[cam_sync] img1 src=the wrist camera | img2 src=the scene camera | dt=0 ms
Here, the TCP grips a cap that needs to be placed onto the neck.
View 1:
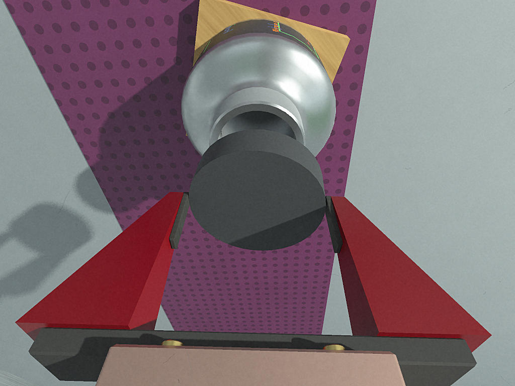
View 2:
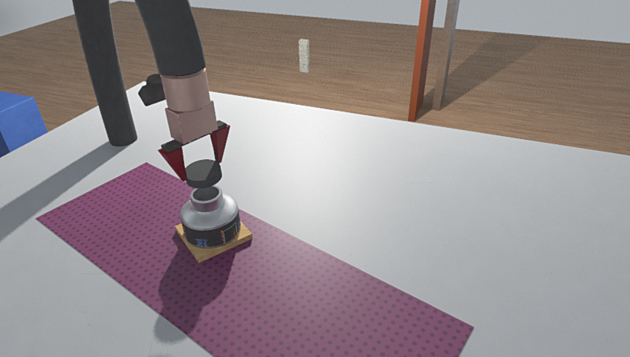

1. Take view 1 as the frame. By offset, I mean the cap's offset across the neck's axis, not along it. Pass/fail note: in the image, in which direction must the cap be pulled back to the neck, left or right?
Left
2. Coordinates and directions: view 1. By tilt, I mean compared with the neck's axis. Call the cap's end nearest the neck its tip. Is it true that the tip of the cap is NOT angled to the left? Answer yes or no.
yes
